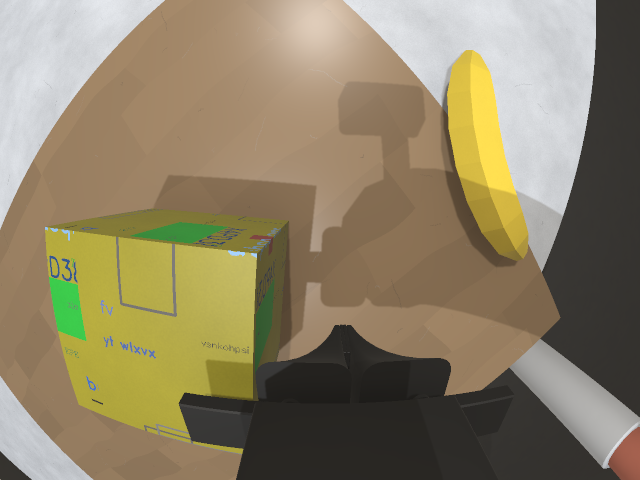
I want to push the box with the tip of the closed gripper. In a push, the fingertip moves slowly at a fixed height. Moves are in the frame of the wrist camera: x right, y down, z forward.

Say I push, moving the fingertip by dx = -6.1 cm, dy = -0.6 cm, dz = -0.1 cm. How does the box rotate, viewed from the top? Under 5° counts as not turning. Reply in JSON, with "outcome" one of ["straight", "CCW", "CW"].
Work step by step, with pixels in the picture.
The push goes from (342, 338) to (201, 321).
In the picture, it goes mostly left.
The center of mass is at (184, 308). Projected to the push's height, it's at (176, 316).
The push's line passes through the center of mass.
Pushing left, through the center of mass, slides it with almost no turn.
Answer: {"outcome": "straight"}

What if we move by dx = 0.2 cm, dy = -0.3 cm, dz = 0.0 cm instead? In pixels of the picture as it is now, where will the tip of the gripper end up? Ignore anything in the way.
(346, 331)
